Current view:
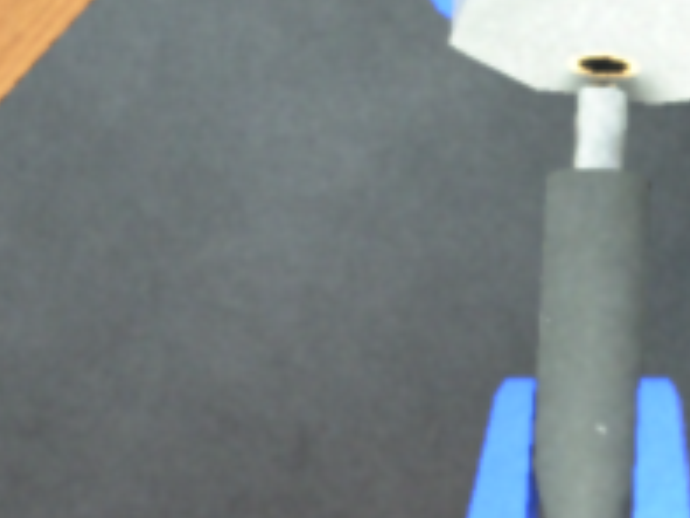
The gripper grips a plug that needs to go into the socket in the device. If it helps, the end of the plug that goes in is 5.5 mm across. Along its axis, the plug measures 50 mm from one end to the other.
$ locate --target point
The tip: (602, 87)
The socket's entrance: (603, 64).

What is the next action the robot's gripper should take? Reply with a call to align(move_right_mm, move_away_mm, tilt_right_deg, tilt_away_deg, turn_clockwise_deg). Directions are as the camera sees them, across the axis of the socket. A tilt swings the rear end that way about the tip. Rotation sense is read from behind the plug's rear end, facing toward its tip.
align(0.0, 0.0, 0, 0, 0)

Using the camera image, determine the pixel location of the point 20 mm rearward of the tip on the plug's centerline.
(596, 259)

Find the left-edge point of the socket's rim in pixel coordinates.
(576, 63)

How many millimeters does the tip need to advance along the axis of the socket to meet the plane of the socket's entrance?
2.7 mm

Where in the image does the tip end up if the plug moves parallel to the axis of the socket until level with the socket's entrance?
(603, 64)
